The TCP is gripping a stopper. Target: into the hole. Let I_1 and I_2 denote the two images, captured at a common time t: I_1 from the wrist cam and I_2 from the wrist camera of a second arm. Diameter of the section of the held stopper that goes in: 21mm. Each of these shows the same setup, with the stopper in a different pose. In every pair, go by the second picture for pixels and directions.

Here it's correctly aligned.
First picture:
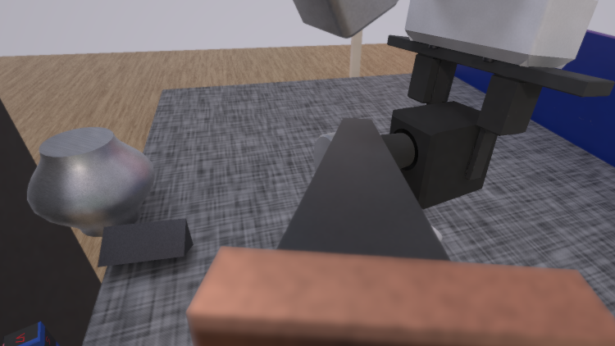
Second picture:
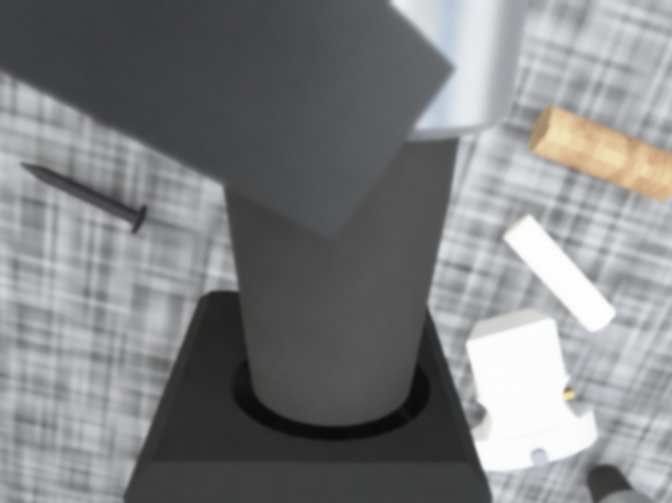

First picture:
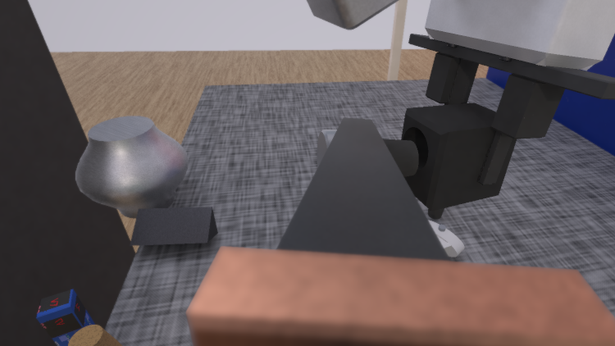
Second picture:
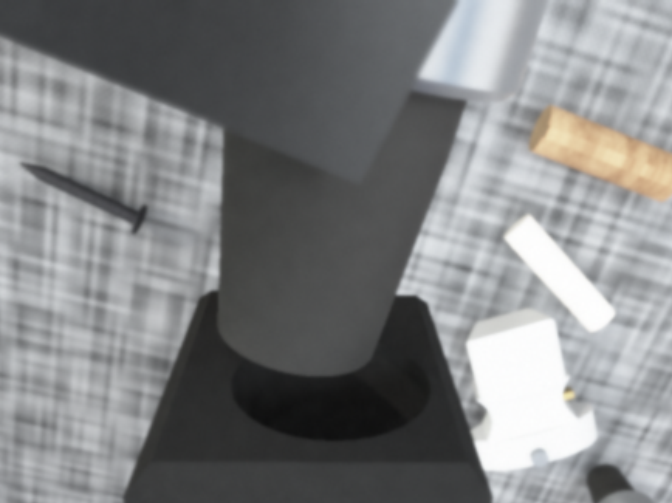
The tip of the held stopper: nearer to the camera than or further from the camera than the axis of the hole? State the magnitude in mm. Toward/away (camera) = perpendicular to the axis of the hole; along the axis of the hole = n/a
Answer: further, 3 mm

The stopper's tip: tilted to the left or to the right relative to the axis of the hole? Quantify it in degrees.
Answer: left, 10.2°

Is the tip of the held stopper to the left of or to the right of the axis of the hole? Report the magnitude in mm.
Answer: left, 4 mm

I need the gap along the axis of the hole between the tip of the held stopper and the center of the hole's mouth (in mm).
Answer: 4 mm

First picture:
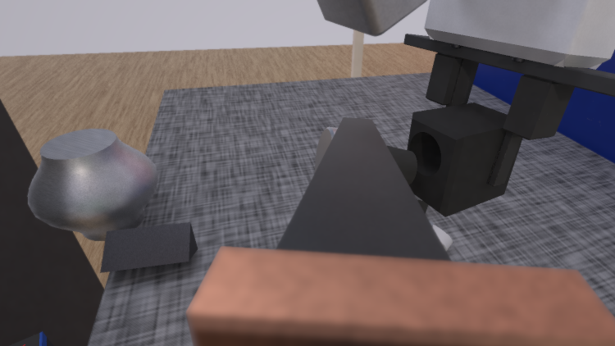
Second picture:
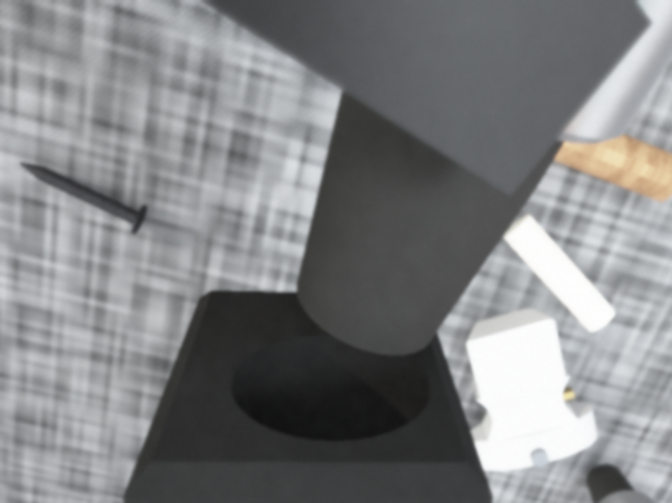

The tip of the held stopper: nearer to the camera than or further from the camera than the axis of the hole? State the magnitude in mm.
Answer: further, 9 mm

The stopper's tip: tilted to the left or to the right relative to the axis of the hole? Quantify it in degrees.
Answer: left, 17.1°

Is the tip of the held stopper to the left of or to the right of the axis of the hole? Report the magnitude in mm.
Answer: right, 4 mm

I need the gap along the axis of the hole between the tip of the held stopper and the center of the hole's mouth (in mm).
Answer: 5 mm

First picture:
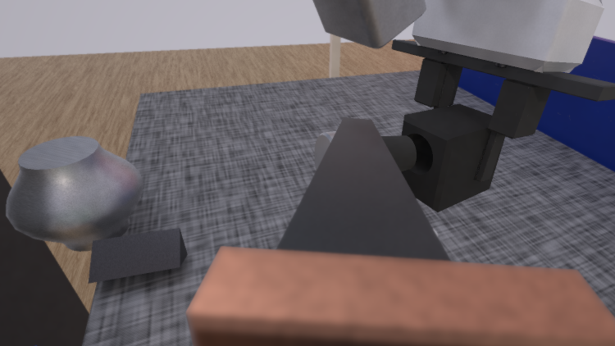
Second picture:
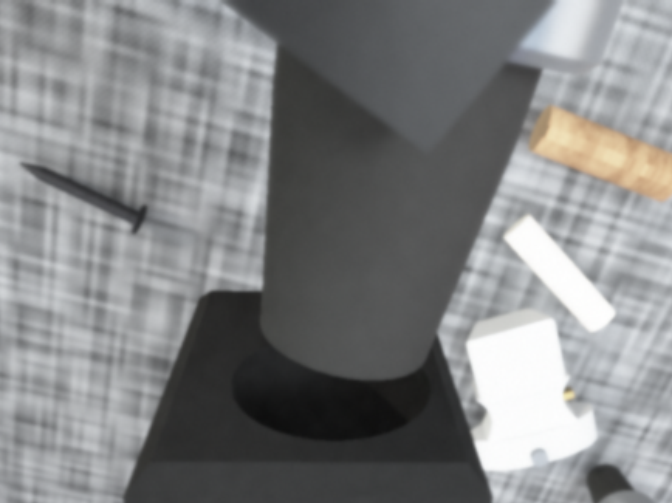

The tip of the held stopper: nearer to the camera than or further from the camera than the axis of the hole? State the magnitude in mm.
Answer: nearer, 2 mm

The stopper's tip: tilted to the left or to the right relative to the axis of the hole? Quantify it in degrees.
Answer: left, 9.4°

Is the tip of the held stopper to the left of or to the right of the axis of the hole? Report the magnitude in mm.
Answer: right, 1 mm

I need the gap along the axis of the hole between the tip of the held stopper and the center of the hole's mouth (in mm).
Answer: 7 mm

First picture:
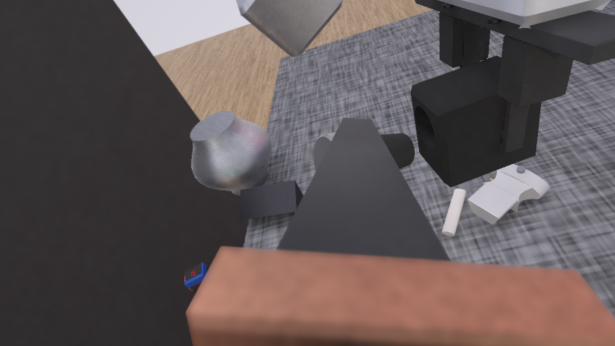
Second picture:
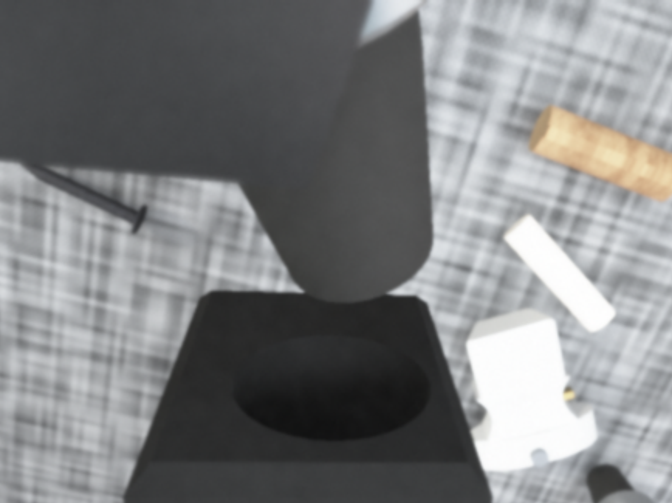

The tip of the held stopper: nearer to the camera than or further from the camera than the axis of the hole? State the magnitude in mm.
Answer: further, 11 mm

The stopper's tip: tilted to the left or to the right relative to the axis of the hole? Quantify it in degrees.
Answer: right, 15.3°

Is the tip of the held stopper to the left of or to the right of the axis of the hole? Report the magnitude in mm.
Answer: right, 2 mm

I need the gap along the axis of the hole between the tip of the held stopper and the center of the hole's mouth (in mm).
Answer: 12 mm
